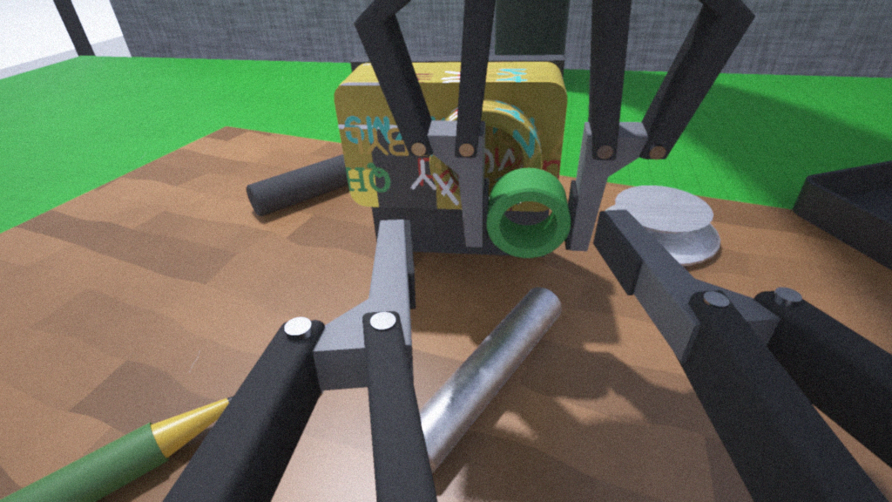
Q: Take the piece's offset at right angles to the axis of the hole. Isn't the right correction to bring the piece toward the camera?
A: Yes
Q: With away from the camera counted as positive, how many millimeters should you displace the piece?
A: -11.9 mm
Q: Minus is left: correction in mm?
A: -16.1 mm
